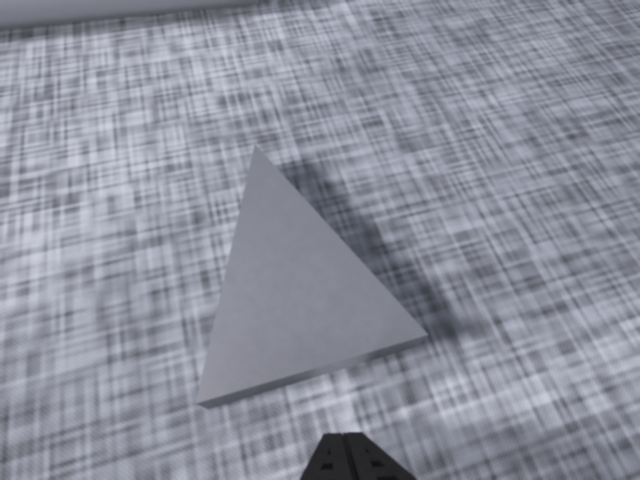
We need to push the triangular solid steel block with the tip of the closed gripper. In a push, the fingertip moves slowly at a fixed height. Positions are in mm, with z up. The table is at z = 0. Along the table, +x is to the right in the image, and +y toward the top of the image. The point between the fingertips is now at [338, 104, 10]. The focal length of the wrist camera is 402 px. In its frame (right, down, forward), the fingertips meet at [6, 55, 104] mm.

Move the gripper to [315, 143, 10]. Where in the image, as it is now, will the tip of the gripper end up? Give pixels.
[261, 305]

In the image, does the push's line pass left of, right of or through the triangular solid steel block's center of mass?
Left of it

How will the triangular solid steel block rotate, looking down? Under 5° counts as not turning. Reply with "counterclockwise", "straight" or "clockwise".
clockwise

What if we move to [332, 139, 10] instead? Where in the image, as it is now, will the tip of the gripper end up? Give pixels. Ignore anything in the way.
[318, 319]
